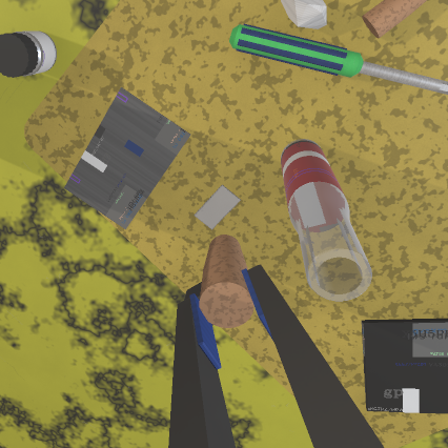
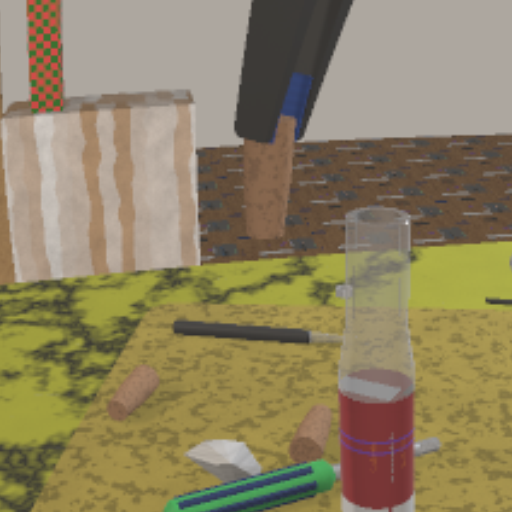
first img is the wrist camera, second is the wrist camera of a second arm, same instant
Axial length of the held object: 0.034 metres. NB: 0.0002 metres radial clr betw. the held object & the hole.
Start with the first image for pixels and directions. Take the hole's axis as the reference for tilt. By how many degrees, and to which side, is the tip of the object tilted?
5° to the left
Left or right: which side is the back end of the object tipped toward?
Right
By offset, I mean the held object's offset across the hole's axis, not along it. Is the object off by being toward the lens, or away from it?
Toward the lens, 13 mm.
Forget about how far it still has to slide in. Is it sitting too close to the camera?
Yes
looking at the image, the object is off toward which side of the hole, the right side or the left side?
the left side
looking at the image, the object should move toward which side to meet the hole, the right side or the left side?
the right side
